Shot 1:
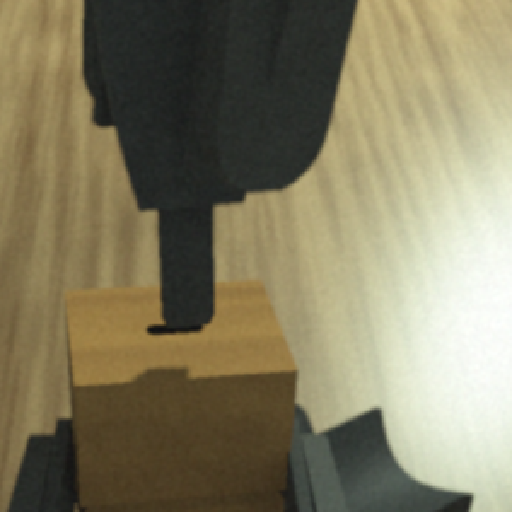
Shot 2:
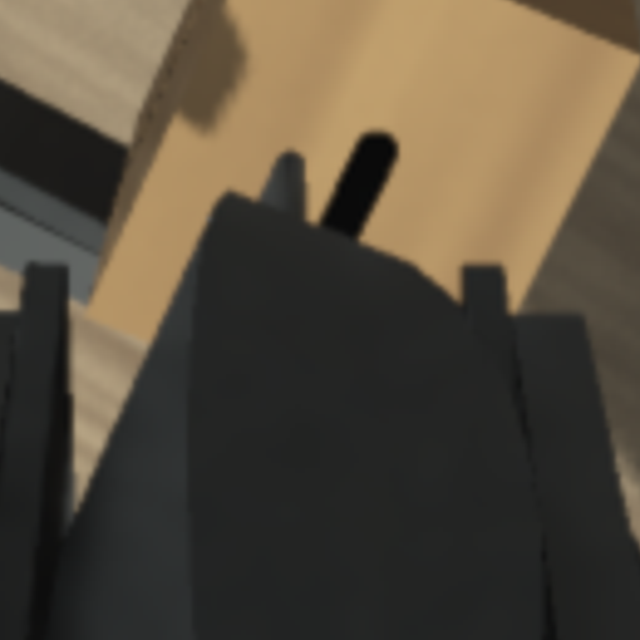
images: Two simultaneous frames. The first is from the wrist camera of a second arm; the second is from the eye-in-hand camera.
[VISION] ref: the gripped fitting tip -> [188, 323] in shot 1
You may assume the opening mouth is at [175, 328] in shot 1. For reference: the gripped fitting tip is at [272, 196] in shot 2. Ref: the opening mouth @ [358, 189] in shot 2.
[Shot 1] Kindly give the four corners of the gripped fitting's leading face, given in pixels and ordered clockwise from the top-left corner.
[165, 322], [209, 318], [211, 324], [167, 328]

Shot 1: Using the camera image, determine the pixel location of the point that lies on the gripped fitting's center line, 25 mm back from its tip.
[181, 28]

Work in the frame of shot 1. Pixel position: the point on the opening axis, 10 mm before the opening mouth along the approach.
[176, 228]

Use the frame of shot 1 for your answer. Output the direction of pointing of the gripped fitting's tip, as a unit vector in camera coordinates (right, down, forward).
[0.03, 0.85, 0.52]

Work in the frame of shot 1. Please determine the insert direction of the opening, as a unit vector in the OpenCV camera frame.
[-0.01, 0.83, 0.55]

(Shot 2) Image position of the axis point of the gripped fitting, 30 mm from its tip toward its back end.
[273, 576]

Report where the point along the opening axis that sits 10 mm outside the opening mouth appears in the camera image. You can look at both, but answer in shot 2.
[350, 294]

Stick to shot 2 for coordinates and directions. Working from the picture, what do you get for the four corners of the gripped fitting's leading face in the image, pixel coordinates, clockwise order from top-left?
[280, 149], [303, 158], [264, 243], [241, 234]

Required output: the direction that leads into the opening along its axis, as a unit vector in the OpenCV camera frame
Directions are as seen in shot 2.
[0.05, -0.33, 0.94]

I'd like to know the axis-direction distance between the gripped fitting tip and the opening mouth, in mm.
2 mm

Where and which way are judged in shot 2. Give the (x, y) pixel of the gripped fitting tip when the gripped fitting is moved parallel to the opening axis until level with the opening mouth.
[275, 172]

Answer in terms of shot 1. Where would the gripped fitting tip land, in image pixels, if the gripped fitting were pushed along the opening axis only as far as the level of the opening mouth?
[187, 347]

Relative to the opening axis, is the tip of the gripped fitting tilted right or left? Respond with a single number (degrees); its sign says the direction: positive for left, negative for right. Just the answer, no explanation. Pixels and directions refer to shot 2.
3

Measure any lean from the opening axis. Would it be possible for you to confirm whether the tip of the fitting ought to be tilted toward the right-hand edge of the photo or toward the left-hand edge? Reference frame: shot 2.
It ought to be tilted toward the right-hand edge.

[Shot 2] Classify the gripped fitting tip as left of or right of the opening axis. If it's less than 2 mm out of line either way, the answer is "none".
Left

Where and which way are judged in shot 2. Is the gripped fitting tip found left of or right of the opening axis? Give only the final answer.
Left

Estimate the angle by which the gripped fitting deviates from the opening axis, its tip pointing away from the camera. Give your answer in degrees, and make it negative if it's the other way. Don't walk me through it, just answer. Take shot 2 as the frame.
1

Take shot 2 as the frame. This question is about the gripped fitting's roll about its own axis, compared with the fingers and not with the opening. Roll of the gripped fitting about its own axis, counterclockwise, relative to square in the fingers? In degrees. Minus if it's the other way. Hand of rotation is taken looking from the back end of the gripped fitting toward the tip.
-23
